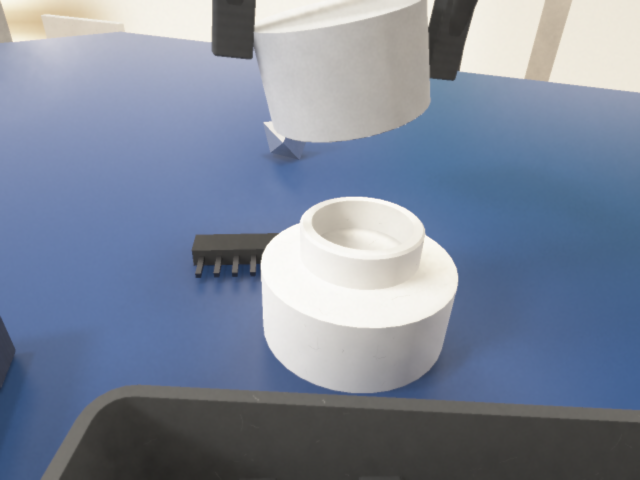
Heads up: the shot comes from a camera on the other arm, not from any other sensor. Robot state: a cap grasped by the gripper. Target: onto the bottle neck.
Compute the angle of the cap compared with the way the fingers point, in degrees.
19°

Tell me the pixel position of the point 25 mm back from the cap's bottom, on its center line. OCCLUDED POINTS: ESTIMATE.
(337, 22)

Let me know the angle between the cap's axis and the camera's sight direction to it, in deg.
71°

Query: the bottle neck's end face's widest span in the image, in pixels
121 px

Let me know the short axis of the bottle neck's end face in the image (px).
58 px

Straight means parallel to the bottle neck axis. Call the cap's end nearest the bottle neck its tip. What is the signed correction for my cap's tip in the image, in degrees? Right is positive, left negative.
-12°

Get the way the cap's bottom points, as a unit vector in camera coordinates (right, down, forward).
[0.17, 0.81, 0.56]

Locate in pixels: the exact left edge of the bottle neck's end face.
(303, 218)

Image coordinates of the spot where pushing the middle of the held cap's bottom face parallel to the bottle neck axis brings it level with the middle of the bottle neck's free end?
(341, 218)

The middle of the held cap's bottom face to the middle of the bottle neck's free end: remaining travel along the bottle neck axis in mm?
38.7 mm

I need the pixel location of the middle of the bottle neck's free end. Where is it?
(362, 222)

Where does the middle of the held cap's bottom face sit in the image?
(349, 109)

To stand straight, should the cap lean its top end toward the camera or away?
away
